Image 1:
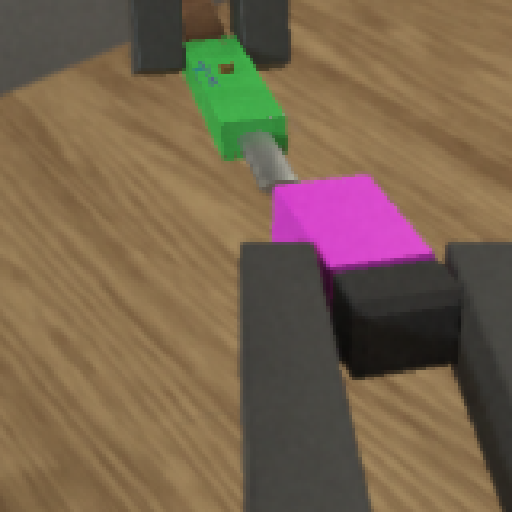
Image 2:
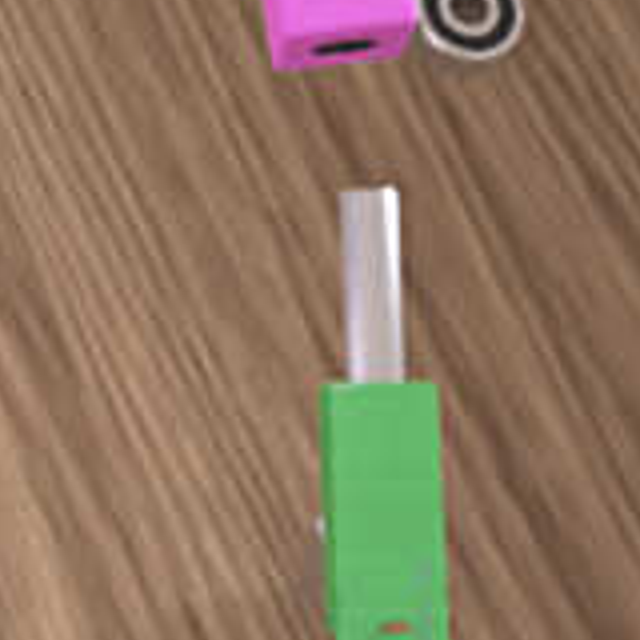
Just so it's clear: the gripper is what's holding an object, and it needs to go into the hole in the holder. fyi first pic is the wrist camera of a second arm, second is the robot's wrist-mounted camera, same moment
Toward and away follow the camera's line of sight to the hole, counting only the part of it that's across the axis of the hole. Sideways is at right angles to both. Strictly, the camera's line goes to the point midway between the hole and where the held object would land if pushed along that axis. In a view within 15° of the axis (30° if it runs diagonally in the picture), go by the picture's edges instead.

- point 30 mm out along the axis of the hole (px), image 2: [408, 406]
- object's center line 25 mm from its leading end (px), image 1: [241, 113]
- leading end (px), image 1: [281, 187]
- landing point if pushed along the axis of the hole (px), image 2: [344, 60]
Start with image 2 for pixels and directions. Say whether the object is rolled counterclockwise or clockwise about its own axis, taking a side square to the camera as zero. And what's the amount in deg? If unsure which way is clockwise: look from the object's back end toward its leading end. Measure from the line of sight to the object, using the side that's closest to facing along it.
Hard to tell from this view: somewhere between 20° clockwise and 12° counterclockwise. I'd look again from closer, or from another side.
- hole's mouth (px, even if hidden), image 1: [320, 212]
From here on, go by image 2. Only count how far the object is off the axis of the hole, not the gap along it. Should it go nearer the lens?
Yes
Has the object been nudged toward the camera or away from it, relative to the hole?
Away from it
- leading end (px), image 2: [367, 192]
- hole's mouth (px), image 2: [345, 47]
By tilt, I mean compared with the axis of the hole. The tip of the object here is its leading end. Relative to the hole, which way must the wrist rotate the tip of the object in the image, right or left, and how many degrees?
Left, 7 degrees
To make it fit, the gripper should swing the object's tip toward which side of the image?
Left
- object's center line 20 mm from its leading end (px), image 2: [378, 437]
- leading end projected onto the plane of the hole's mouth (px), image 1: [316, 238]
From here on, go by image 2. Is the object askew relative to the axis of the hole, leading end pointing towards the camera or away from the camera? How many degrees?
4° towards
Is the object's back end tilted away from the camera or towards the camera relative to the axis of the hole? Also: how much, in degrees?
4° away
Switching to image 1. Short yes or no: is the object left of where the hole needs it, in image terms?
Yes
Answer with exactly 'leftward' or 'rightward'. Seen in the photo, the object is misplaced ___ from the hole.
leftward
